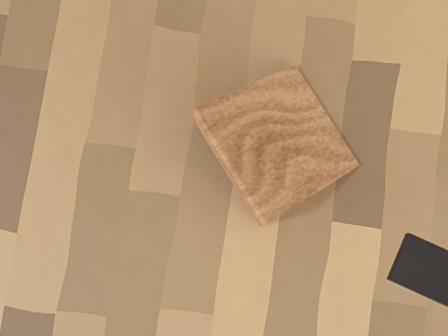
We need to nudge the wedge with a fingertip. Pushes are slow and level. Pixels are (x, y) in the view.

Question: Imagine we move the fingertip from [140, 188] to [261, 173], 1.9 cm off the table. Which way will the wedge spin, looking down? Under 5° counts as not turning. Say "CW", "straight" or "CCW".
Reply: CCW
